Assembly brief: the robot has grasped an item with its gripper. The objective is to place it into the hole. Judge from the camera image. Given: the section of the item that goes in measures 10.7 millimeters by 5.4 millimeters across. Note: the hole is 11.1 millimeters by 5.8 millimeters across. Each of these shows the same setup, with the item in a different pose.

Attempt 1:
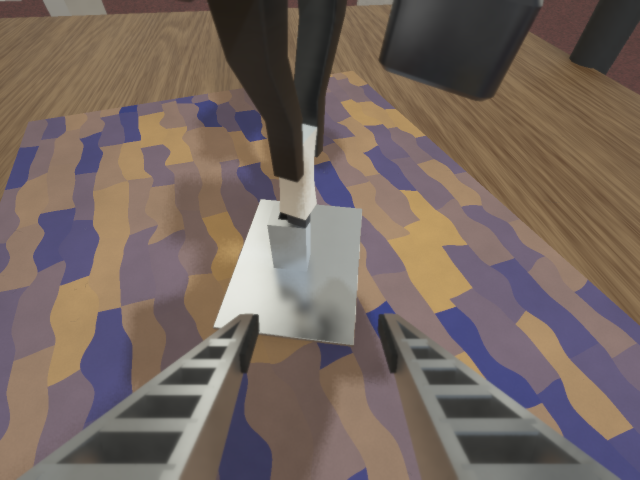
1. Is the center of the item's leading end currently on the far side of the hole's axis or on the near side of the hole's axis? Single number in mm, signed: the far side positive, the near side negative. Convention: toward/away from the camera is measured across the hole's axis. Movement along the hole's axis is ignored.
-5

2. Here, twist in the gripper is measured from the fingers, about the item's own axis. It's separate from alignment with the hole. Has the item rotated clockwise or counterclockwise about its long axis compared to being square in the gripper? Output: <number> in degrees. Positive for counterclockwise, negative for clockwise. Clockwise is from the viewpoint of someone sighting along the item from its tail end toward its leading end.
0

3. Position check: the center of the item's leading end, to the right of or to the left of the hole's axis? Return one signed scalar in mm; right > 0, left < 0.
5

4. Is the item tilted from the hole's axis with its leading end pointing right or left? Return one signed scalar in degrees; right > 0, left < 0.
0

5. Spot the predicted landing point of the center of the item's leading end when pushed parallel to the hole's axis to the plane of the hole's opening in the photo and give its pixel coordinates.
[299, 222]

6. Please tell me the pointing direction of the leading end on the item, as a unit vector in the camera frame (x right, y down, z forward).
[-0.01, 0.66, 0.75]

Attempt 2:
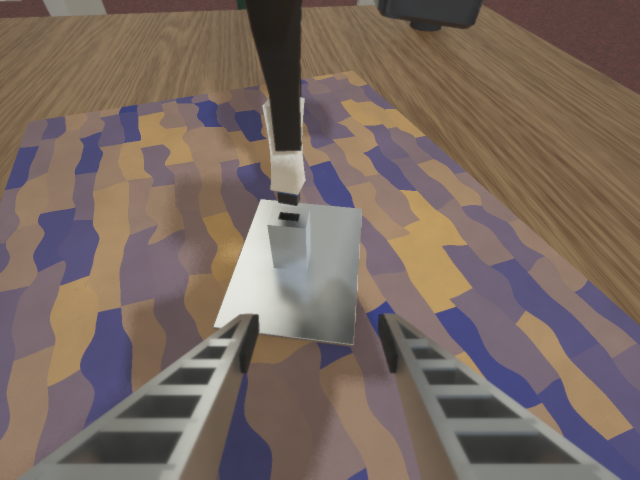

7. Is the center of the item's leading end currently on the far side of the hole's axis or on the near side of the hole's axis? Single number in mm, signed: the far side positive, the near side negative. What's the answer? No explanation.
5

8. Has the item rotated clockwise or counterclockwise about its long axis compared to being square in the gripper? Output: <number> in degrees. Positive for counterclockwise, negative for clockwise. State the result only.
-16

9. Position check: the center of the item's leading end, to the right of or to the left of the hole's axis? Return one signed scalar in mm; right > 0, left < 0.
1

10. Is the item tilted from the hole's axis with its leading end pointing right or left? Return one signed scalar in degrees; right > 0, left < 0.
-1

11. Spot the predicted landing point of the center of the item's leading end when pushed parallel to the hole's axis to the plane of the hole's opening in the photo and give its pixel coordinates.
[289, 209]

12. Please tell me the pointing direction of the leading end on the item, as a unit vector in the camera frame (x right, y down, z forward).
[-0.02, 0.72, 0.69]

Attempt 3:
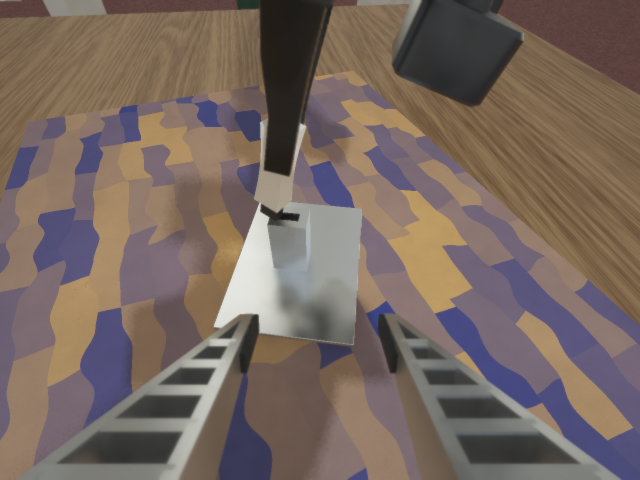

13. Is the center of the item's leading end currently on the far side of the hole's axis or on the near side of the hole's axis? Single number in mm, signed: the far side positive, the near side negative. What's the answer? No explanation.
2

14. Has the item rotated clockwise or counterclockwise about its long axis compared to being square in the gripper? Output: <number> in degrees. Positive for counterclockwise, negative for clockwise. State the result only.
-24

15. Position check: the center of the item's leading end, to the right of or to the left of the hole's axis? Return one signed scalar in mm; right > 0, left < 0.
-9

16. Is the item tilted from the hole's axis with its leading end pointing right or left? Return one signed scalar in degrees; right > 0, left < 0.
-11

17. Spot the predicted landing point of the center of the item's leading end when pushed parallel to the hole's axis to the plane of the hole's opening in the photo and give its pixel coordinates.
[271, 216]

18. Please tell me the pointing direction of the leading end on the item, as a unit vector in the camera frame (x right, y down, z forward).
[-0.21, 0.65, 0.73]

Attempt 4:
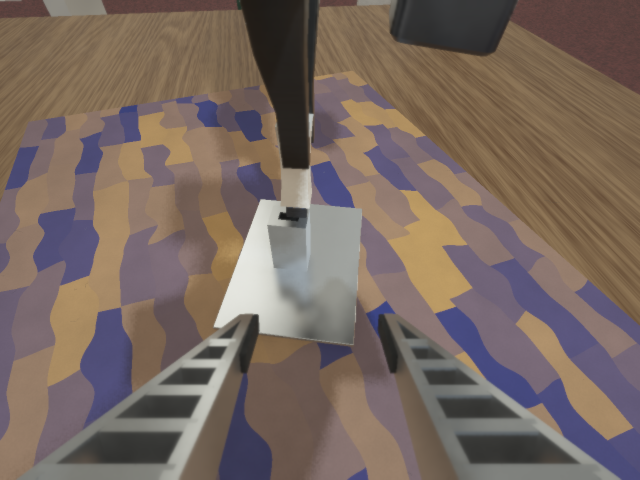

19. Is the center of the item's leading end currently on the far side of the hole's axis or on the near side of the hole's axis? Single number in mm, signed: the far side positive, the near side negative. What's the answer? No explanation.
-1

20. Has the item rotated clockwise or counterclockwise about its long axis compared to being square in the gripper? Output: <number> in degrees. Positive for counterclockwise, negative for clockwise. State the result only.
0

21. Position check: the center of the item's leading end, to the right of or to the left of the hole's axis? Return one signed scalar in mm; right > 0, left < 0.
4

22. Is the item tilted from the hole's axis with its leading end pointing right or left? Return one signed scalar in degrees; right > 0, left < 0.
-1

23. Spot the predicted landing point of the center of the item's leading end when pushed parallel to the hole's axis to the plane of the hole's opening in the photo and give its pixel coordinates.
[297, 217]

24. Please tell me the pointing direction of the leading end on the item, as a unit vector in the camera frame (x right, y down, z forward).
[-0.03, 0.68, 0.74]

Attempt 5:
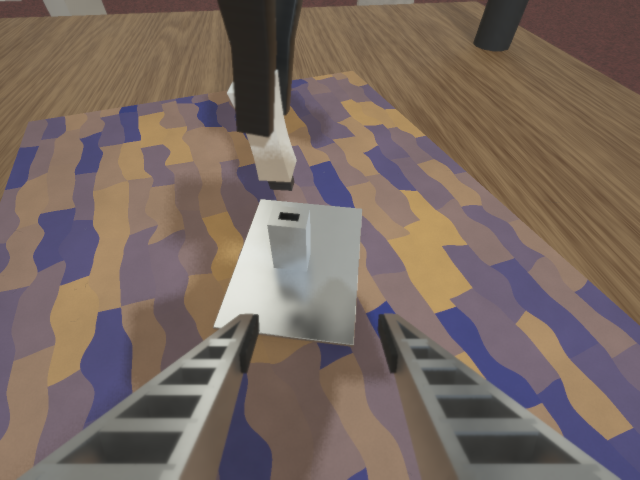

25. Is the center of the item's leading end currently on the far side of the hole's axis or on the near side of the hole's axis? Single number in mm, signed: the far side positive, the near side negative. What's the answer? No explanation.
-4

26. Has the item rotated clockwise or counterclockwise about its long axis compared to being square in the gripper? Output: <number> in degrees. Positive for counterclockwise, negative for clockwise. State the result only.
-1

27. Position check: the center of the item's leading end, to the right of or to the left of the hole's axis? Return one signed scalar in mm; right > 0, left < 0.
-2

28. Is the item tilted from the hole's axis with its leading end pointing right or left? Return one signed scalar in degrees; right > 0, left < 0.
7

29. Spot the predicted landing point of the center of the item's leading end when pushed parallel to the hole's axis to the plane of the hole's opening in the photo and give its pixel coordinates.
[286, 222]

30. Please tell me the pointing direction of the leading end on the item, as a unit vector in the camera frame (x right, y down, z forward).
[0.10, 0.53, 0.84]

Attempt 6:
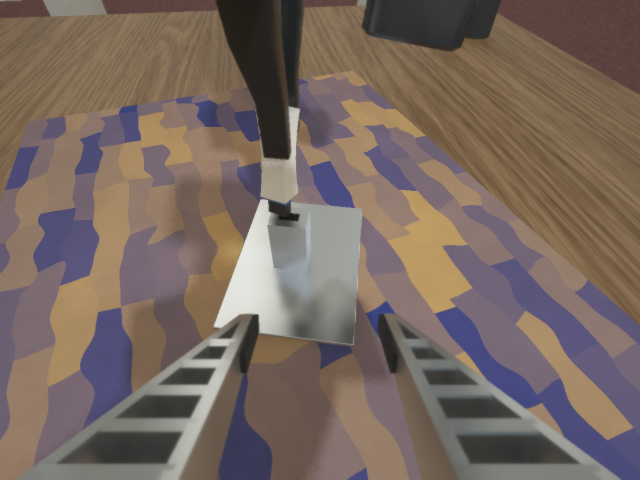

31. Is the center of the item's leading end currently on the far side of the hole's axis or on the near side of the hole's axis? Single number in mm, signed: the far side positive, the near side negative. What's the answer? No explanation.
1

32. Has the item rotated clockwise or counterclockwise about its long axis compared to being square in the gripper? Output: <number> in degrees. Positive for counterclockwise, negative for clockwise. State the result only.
-19

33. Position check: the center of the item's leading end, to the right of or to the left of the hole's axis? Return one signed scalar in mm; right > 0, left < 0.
-5

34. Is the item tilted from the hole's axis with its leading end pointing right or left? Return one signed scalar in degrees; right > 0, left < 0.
-4

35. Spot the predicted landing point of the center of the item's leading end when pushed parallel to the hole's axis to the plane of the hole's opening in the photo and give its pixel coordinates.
[280, 215]

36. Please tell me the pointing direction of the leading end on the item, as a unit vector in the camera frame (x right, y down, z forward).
[-0.05, 0.80, 0.60]

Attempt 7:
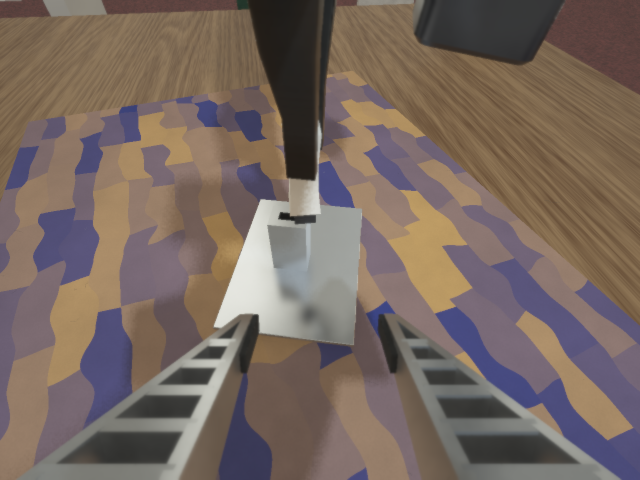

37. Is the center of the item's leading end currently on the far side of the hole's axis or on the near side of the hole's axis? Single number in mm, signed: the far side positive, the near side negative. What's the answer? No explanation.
-10

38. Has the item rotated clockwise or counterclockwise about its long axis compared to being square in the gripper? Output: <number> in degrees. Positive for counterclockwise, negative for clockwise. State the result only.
14

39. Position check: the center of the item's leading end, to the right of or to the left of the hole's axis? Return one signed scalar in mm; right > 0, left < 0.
8

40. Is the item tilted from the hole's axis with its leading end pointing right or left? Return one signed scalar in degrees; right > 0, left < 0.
1

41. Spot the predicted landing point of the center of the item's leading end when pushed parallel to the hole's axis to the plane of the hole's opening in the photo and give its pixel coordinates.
[305, 228]

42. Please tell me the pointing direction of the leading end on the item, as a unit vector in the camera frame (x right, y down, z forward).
[0.00, 0.62, 0.78]

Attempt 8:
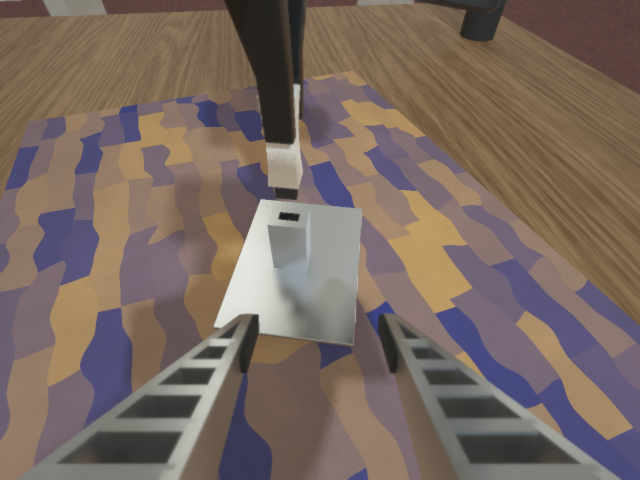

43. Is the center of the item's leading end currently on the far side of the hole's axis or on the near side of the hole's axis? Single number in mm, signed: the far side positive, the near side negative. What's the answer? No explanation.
0

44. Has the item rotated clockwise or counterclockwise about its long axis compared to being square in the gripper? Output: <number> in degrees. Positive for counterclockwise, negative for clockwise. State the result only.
0

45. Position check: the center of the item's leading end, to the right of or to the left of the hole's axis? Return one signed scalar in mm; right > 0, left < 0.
0

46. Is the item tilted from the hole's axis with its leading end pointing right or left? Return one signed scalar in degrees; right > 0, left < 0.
0

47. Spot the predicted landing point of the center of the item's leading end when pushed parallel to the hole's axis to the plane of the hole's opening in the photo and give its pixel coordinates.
[289, 216]

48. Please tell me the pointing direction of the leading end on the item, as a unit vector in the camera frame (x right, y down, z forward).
[-0.01, 0.66, 0.75]
